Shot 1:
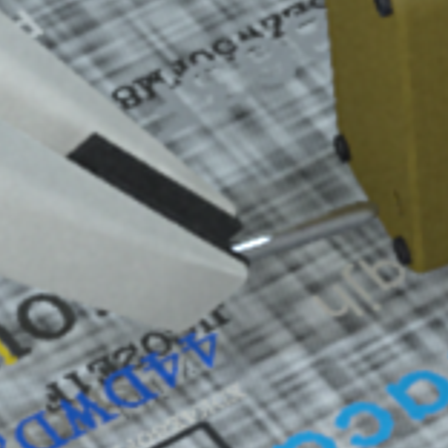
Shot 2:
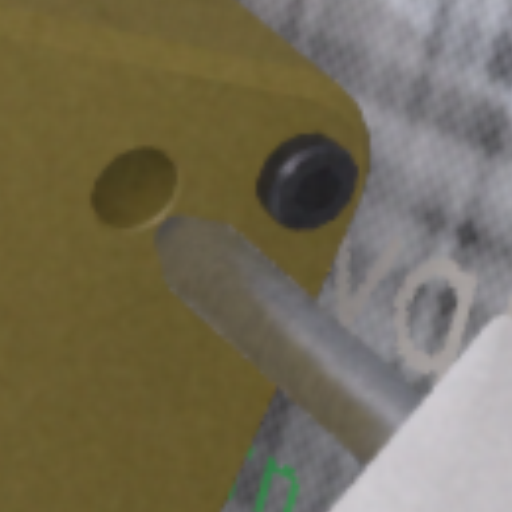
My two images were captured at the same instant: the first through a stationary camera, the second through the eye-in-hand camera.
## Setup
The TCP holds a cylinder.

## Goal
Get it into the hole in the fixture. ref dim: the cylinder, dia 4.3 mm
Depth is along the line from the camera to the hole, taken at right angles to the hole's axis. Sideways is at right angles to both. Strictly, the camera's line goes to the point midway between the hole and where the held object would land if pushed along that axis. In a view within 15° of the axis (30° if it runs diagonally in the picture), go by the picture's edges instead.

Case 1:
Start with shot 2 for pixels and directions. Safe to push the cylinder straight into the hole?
Yes. It's lined up and straight, so slide it straight in.
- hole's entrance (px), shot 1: (397, 203)
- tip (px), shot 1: (377, 208)
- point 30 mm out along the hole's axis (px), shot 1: (230, 256)
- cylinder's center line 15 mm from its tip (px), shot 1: (294, 235)
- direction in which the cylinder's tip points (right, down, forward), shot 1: [0.90, -0.30, 0.30]
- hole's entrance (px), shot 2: (137, 190)
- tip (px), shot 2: (174, 234)
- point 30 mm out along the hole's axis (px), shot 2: (485, 501)
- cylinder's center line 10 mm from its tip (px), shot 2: (286, 334)
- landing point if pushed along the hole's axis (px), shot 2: (136, 200)
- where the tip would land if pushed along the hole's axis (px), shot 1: (396, 202)
